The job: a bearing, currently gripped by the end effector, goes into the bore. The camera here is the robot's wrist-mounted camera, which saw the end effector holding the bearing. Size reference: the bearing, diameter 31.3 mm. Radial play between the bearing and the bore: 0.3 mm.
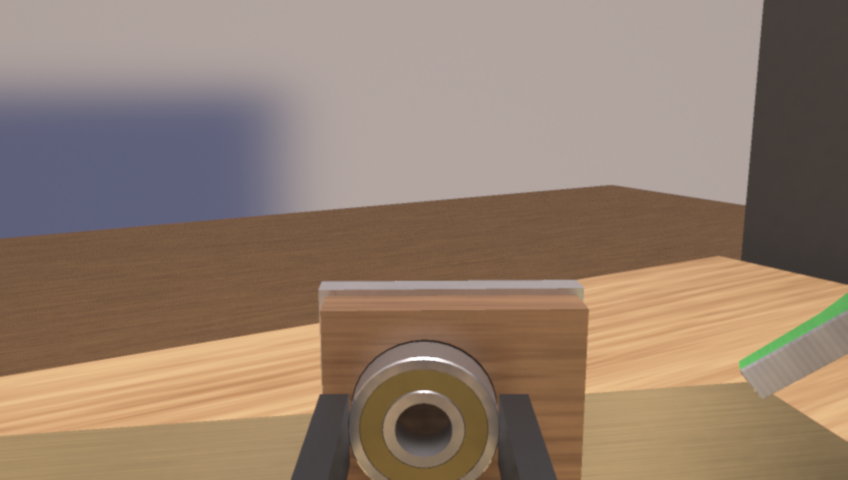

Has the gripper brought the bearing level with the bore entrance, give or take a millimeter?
Yes
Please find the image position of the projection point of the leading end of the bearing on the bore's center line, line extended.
[424, 410]
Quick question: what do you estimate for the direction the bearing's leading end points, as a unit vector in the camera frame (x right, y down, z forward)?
[0.01, -0.20, 0.98]
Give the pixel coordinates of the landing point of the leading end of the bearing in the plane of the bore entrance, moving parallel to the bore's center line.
[424, 408]
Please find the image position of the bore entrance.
[424, 409]
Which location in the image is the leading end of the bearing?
[424, 410]
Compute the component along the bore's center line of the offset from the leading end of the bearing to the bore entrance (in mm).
0.8 mm
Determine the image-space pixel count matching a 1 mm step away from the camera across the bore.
4.3
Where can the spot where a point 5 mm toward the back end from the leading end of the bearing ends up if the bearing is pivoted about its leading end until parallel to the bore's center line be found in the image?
[424, 420]
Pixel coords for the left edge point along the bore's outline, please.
[351, 414]
